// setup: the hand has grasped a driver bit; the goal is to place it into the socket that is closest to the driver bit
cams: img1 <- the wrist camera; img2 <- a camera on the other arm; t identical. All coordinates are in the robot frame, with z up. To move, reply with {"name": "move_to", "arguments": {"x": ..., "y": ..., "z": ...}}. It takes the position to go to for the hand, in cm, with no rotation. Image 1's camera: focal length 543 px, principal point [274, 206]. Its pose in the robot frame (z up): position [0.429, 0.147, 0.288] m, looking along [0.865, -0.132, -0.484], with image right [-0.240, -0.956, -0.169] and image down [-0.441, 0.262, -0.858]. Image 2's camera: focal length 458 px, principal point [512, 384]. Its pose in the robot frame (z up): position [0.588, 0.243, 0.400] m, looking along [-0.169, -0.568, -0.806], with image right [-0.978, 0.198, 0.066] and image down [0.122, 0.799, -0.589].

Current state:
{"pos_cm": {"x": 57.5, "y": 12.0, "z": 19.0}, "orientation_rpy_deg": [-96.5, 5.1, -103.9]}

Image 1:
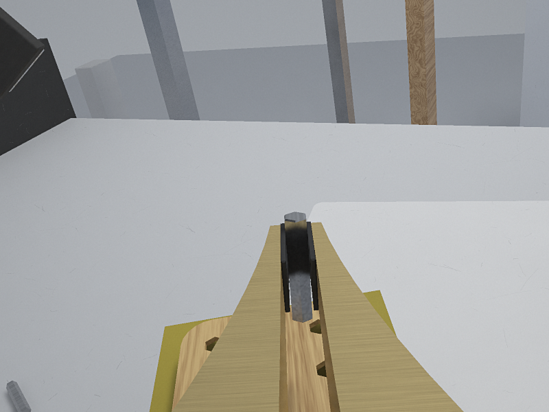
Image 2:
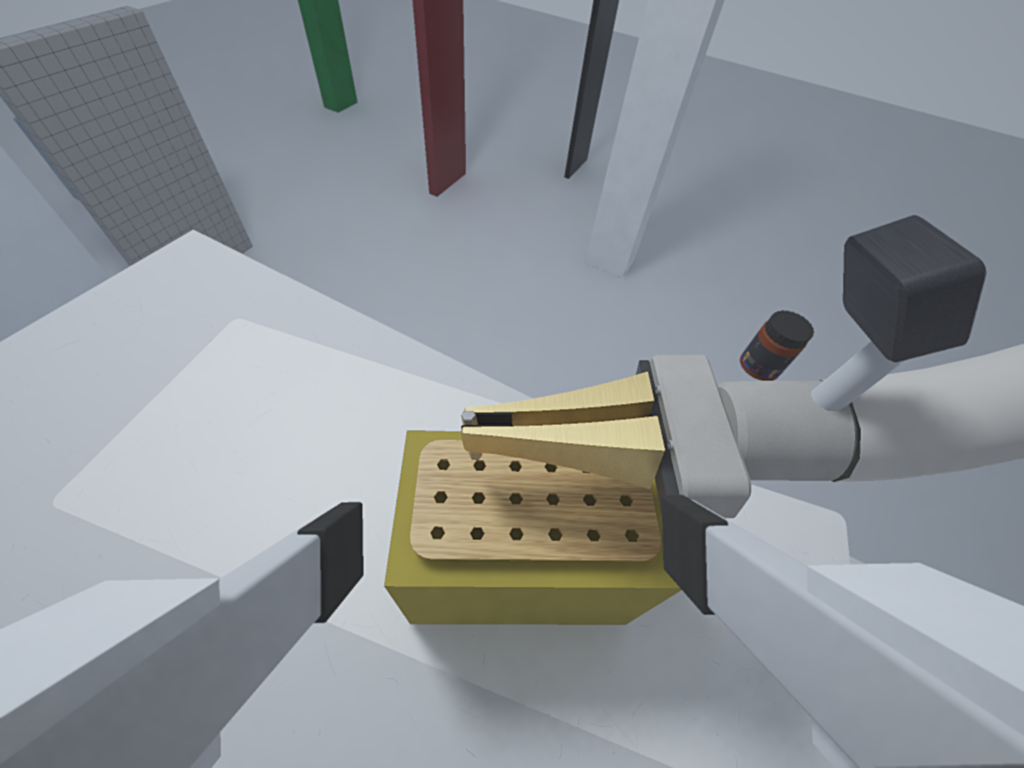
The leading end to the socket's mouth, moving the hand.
{"name": "move_to", "arguments": {"x": 57.2, "y": 11.5, "z": 16.7}}
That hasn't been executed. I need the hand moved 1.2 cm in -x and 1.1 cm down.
{"name": "move_to", "arguments": {"x": 56.3, "y": 12.0, "z": 17.9}}
